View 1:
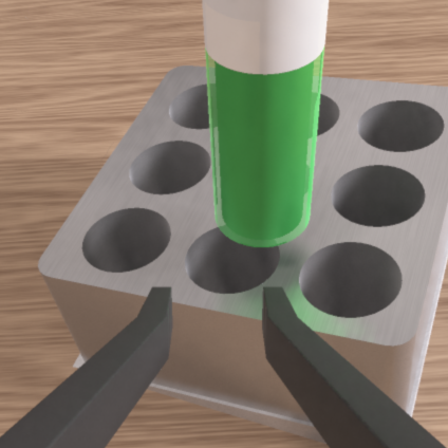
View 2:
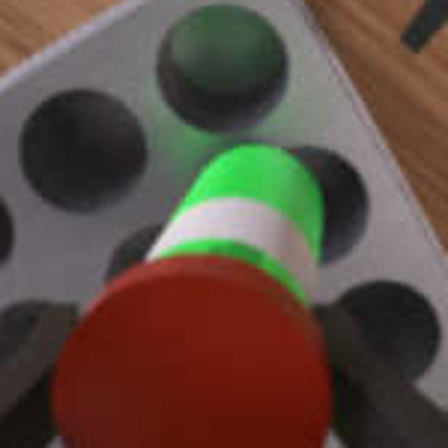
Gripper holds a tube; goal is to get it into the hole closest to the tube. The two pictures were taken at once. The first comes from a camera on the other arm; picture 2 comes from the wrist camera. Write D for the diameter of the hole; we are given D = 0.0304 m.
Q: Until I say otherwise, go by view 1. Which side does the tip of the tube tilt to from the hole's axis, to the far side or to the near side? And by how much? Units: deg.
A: 1 degree to the far side
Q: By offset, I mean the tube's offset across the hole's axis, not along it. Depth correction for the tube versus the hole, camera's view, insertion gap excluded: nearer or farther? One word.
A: nearer
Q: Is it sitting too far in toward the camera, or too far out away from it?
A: Too far out away from it
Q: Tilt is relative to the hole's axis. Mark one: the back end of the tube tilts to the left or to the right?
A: right
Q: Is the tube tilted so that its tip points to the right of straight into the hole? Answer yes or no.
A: no
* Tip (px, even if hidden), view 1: (262, 215)
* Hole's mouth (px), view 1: (232, 257)
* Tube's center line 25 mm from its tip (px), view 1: (262, 149)
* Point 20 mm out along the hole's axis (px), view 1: (223, 211)
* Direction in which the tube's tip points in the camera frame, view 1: [0.04, 0.63, 0.77]
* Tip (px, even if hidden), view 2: (256, 209)
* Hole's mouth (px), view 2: (305, 208)
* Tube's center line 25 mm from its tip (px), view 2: (248, 235)
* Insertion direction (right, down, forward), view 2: [0.05, -0.38, 0.92]
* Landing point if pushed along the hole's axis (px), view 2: (256, 195)
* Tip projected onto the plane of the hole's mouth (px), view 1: (265, 243)
